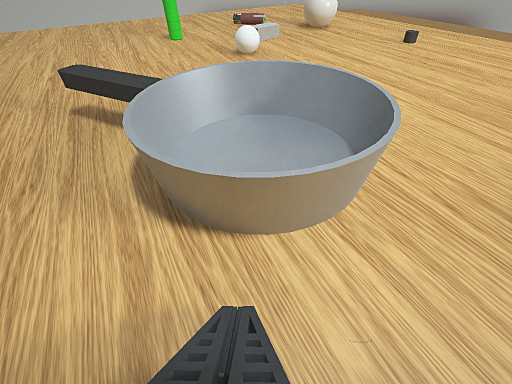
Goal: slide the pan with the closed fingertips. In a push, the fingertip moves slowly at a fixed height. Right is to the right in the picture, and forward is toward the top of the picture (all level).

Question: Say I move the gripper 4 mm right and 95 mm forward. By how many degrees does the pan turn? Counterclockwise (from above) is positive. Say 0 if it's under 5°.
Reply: 0

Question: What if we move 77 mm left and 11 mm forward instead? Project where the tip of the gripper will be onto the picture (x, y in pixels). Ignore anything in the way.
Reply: [50, 295]

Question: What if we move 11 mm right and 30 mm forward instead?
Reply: [264, 253]
